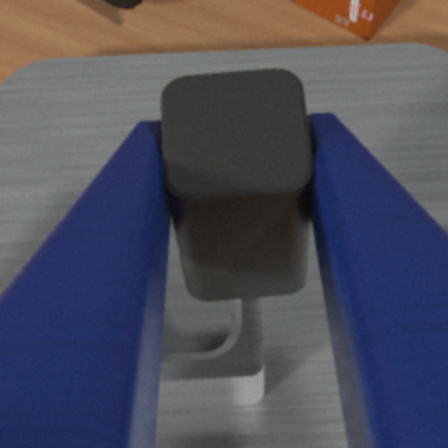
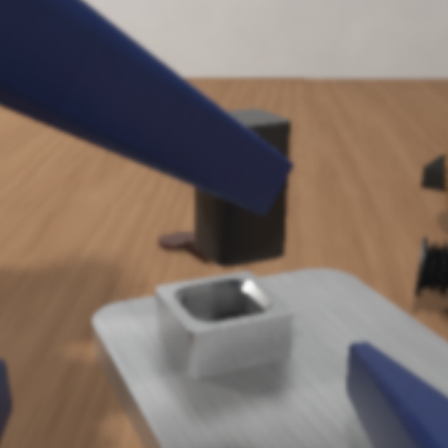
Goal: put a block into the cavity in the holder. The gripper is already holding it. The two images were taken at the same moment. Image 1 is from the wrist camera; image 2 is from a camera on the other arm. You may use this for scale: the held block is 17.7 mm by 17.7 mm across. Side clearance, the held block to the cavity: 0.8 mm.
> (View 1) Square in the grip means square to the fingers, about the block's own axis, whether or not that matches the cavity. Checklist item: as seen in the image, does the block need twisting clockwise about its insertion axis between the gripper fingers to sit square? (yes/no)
Yes

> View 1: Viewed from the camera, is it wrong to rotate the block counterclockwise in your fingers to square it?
Yes

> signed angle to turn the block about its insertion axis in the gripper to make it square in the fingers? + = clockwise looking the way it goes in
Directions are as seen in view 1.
+2°

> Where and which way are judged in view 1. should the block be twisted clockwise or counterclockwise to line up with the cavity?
clockwise

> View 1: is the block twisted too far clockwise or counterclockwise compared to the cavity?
counterclockwise

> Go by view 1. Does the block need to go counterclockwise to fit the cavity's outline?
No

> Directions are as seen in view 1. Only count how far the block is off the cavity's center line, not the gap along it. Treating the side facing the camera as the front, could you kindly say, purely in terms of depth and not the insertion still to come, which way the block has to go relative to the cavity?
Toward the back

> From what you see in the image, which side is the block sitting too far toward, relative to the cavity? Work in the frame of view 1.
The right

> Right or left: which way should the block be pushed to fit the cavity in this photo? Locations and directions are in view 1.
It should be pushed to the left.

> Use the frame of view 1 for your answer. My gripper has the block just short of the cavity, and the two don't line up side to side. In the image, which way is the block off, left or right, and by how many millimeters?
Right, 12 mm
